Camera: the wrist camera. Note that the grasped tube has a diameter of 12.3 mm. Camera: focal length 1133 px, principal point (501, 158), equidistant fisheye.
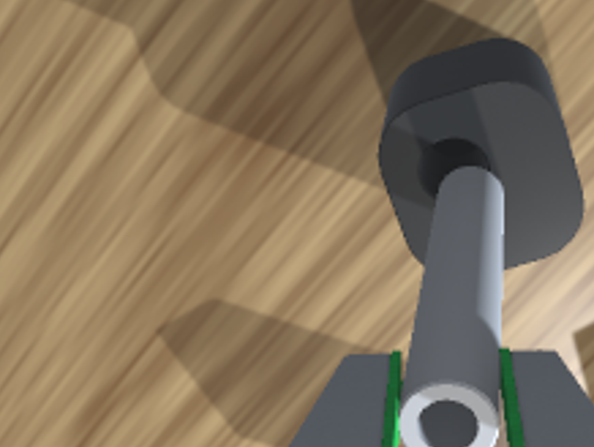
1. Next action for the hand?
Tilt the grasped tube's back end 2° right and 2° away from the camera, pivoting on its tip. Move the grasped tube 3 mm left and 4 mm toward the camera. Then slide it straight in.
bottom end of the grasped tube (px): (470, 197)
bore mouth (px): (453, 170)
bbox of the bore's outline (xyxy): [419, 138, 487, 201]
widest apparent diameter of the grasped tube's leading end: 66 px
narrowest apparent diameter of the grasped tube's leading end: 62 px
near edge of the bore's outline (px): (453, 138)
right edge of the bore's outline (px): (487, 171)
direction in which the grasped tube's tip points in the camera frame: [0.01, -0.30, 0.95]
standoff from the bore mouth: 3 mm
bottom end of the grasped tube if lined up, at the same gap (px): (453, 175)
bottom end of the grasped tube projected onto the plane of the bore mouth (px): (470, 192)
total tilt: 3°
